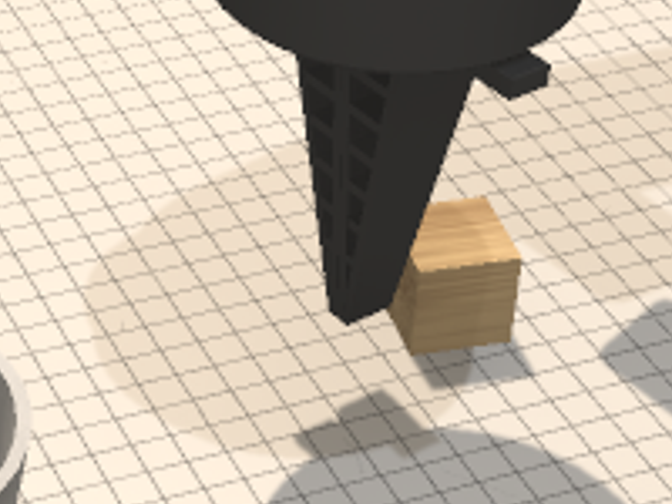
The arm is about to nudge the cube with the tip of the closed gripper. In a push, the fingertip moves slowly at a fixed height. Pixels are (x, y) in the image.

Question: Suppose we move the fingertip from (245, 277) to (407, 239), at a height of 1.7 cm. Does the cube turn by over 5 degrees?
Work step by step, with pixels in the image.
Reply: In the image, it goes mostly right.
The center of mass is at (448, 275). Projected to the push's height, it's at (449, 261).
The push's line passes above the center of mass.
Pushing right, above the center of mass, turns it clockwise.
Answer: Yes.
